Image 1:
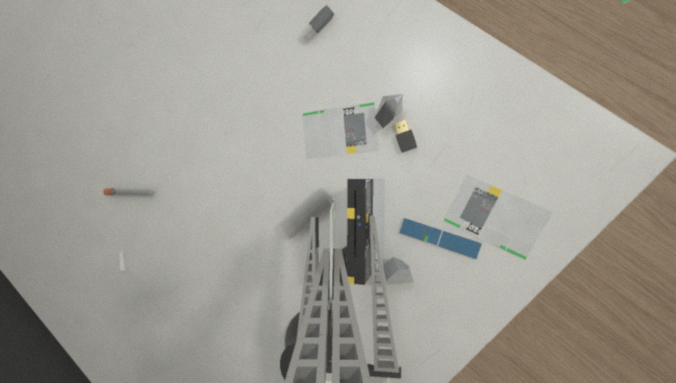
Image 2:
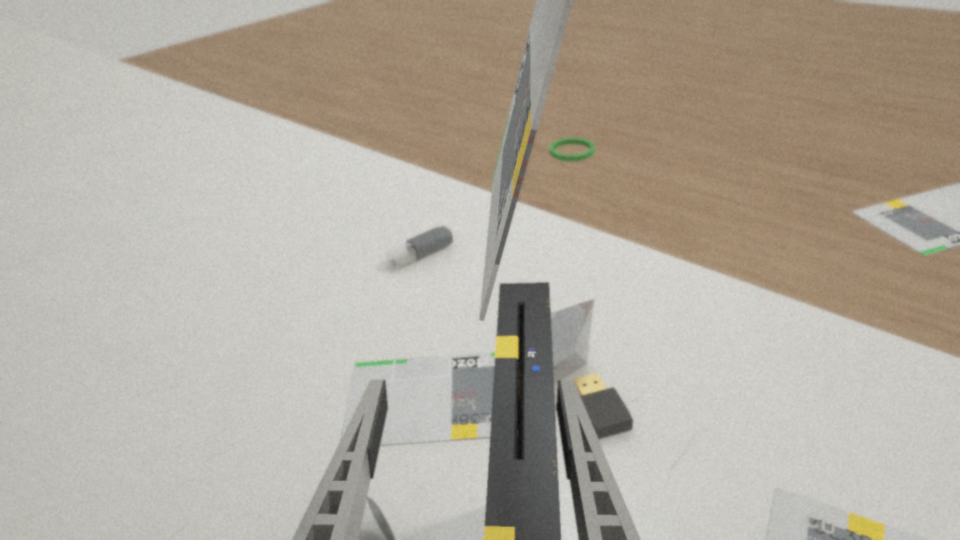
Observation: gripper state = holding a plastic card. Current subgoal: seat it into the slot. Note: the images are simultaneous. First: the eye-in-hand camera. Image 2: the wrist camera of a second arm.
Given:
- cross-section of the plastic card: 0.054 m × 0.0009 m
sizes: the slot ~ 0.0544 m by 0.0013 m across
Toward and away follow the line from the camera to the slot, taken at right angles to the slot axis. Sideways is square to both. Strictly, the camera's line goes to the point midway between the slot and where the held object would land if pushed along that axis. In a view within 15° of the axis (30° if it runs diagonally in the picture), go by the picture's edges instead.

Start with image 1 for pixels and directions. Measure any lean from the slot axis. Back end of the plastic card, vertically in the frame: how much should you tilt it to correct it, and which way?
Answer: 8°, up
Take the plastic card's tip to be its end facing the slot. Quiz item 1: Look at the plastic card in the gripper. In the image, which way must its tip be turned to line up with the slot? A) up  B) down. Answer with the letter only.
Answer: B
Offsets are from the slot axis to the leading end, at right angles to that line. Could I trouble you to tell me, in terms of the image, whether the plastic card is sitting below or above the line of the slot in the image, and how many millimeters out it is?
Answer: Below, 1.1 mm
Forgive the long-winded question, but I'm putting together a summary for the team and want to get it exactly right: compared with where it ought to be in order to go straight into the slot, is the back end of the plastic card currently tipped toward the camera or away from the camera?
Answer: Toward
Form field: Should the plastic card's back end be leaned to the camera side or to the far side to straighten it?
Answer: The back end should be leaned 14° to the far side.
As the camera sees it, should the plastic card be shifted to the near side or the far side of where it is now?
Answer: the near side
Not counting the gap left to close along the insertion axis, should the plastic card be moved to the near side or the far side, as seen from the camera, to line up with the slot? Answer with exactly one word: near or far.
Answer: near
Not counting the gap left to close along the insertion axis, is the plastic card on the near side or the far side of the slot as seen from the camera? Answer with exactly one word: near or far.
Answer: far
